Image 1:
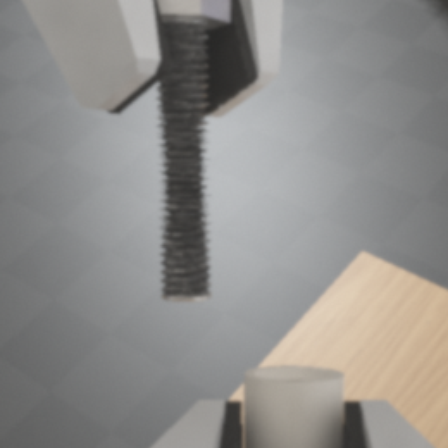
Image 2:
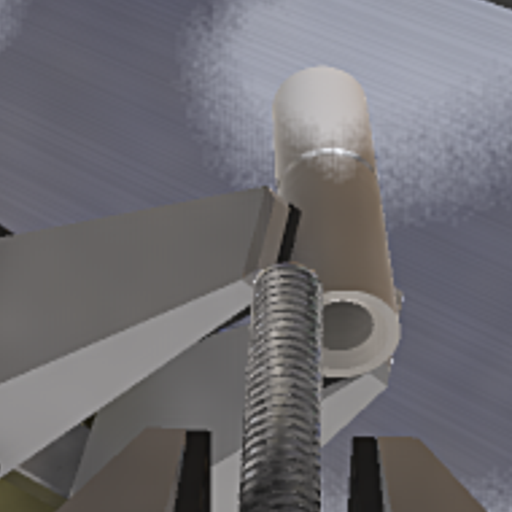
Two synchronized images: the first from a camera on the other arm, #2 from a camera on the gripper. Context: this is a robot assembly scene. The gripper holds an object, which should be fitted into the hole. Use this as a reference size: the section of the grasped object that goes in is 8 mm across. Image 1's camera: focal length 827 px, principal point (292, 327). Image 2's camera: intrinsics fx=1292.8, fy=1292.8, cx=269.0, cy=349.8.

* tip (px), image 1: (186, 298)
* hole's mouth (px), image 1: (294, 373)
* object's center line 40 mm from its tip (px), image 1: (180, 26)
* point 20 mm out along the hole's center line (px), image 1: (296, 237)
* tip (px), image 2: (287, 286)
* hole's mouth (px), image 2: (341, 335)
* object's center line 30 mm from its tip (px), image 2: (279, 498)
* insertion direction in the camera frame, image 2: [-0.02, -0.68, 0.74]
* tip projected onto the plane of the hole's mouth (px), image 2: (284, 230)
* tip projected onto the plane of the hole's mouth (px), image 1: (186, 364)
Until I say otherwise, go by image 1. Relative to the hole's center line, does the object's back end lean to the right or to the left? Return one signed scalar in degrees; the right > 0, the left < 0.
-1
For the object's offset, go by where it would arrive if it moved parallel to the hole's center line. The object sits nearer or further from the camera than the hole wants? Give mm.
Further, 8 mm.
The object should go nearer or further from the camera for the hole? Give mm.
Nearer, 8 mm.
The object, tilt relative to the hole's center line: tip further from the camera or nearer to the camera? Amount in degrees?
further, 4 degrees
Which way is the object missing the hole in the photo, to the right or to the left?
It's missing it to the left.
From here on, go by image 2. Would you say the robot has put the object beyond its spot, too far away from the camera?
No
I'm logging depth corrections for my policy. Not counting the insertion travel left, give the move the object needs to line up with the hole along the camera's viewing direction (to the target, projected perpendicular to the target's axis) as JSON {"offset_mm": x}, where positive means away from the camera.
{"offset_mm": 17}
